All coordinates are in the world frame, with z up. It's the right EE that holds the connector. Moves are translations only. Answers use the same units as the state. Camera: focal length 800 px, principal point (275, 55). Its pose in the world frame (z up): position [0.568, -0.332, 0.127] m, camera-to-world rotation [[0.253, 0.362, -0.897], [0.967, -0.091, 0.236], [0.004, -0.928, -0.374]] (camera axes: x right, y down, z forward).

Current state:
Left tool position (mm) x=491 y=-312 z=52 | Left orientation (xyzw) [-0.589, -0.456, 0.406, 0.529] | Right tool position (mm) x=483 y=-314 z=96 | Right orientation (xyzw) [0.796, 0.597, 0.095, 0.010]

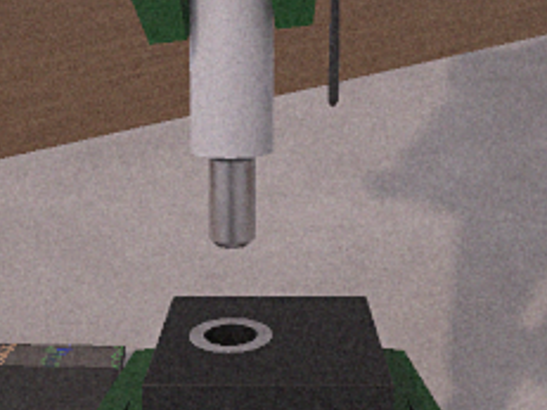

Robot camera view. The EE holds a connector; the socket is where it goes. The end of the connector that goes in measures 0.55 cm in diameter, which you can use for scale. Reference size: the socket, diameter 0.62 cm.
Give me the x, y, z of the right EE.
x=483 y=-314 z=96
